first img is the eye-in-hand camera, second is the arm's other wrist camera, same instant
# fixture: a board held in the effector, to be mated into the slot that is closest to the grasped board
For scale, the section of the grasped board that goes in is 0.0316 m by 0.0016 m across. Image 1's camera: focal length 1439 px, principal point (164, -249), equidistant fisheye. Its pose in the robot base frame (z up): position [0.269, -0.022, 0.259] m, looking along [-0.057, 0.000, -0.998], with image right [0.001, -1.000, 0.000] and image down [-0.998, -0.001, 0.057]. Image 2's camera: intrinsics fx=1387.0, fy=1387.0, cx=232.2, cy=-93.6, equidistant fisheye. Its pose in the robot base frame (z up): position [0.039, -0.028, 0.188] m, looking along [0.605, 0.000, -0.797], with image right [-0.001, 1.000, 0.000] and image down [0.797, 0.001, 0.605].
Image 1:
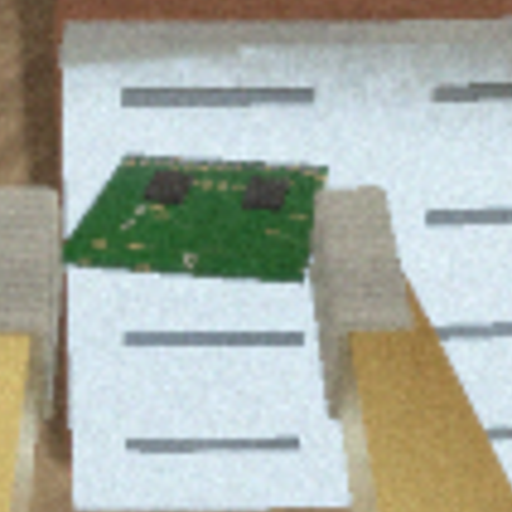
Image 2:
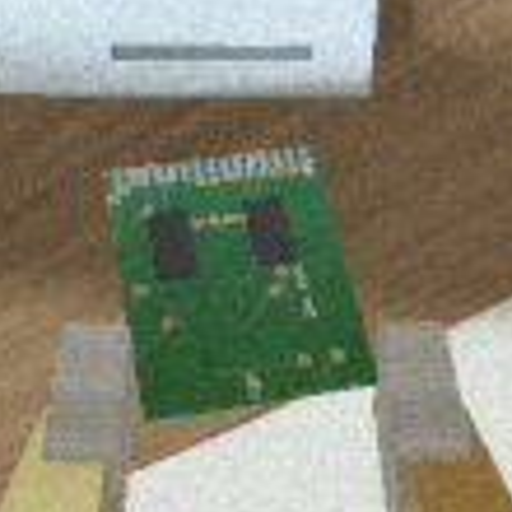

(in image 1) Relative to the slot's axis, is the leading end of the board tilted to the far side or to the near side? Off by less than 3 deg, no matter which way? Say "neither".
far side

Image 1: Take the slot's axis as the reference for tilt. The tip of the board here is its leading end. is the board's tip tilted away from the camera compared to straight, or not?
yes

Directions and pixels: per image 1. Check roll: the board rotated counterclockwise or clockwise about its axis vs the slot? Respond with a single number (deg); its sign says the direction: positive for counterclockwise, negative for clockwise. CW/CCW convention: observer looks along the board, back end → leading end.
0

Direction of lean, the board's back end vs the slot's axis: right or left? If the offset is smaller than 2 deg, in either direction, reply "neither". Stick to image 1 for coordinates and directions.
left

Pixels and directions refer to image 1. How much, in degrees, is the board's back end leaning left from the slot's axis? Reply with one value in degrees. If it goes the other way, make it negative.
10
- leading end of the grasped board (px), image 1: (226, 164)
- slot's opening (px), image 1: (218, 97)
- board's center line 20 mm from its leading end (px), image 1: (206, 208)
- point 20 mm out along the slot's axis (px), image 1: (223, 144)
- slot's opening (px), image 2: (211, 53)
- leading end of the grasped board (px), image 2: (207, 161)
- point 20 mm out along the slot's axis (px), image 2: (209, 132)
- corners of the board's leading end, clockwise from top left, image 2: (102, 170), (310, 144), (309, 151), (103, 177)
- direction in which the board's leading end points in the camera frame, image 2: [-0.18, -0.61, 0.77]
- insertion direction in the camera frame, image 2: [0.00, -0.53, 0.85]
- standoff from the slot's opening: 26.8 mm
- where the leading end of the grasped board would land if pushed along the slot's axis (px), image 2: (209, 51)
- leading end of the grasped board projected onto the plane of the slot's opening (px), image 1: (220, 99)
